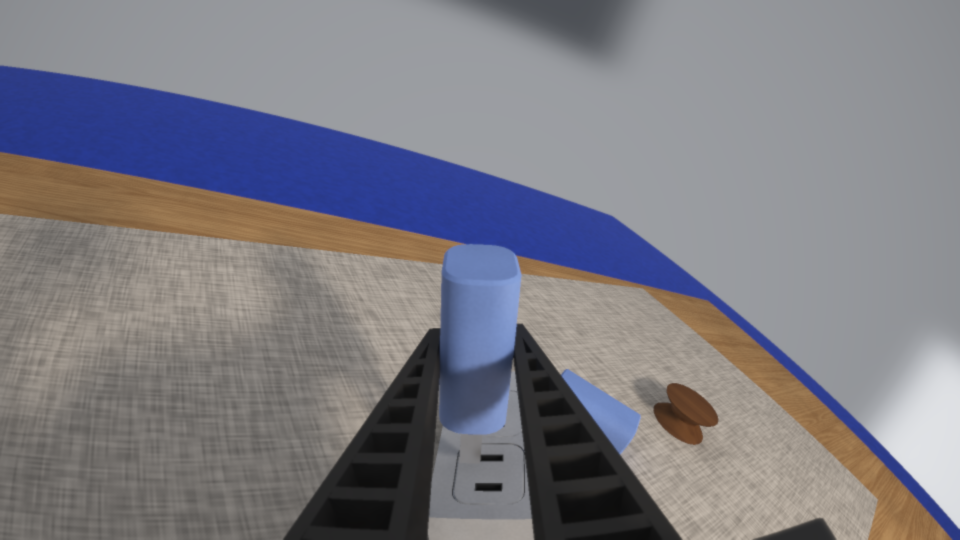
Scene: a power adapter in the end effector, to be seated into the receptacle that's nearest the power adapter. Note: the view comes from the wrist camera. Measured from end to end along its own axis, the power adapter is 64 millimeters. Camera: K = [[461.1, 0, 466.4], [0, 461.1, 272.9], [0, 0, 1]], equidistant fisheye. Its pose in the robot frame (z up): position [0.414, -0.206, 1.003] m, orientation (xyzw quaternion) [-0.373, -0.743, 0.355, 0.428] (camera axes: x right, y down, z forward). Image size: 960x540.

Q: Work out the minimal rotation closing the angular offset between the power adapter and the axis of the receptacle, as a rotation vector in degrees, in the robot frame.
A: [6, 2, 0]
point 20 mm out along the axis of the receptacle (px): (486, 424)
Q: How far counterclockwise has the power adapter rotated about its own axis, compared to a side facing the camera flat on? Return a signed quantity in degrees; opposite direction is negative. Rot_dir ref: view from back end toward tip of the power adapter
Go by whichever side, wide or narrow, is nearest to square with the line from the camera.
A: +2
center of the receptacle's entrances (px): (489, 472)
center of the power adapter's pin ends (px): (469, 448)
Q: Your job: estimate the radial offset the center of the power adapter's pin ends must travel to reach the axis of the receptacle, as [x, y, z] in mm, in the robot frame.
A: [5.7, 8.0, 2.9]
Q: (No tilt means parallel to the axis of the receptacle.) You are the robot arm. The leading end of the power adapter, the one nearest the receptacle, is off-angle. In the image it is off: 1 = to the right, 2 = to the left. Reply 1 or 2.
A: 2
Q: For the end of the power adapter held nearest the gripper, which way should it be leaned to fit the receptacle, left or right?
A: left
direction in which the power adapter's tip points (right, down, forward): [-0.04, 0.92, 0.39]
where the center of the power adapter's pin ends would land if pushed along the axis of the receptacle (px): (470, 454)
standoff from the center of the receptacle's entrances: 3 mm
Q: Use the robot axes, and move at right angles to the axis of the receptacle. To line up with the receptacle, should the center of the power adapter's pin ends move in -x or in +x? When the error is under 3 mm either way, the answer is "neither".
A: +x
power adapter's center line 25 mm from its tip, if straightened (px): (464, 386)
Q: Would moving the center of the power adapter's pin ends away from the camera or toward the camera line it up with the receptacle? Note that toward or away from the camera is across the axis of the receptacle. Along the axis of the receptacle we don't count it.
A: toward
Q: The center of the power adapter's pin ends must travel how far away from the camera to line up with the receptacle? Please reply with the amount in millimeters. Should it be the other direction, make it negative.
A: -9
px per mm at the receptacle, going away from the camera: 2.3
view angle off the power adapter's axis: 46°
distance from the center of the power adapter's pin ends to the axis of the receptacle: 10 mm
